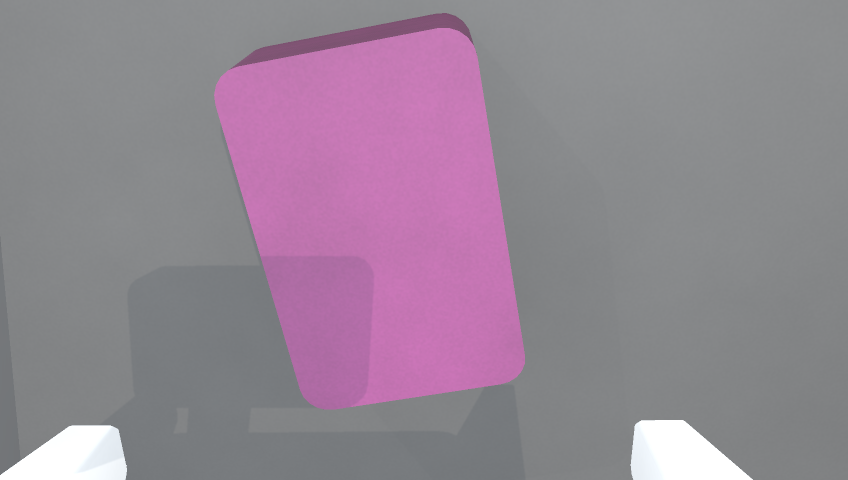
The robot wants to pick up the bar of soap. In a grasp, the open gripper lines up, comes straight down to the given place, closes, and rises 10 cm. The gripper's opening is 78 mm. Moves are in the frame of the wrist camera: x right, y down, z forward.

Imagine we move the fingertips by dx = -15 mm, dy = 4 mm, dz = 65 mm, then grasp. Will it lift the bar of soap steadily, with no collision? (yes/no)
no
